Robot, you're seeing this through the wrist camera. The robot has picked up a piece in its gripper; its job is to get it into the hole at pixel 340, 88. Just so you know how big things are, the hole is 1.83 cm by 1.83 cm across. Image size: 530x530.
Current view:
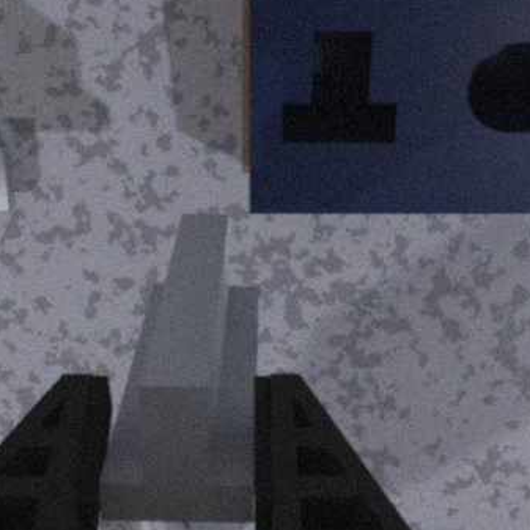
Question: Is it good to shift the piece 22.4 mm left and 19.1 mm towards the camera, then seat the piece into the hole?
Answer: No. That move goes the wrong way. Swing the piece's tail end 7° away from the camera, pivoting on its leading end. Move the piece 22.4 mm right and 19.1 mm towards the camera. Then slide it straight in.
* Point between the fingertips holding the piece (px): (182, 390)
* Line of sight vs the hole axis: 20°
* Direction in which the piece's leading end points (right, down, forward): [0.02, -0.35, 0.93]
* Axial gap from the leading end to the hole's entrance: 20.0 mm
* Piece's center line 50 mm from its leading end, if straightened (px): (189, 491)
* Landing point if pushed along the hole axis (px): (210, 206)
